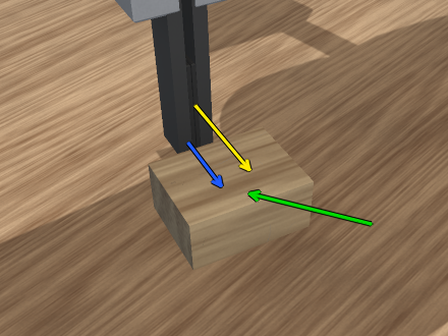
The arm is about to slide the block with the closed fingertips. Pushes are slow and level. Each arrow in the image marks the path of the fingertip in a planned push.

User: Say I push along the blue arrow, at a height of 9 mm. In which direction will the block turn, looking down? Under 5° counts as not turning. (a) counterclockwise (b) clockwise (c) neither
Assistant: c
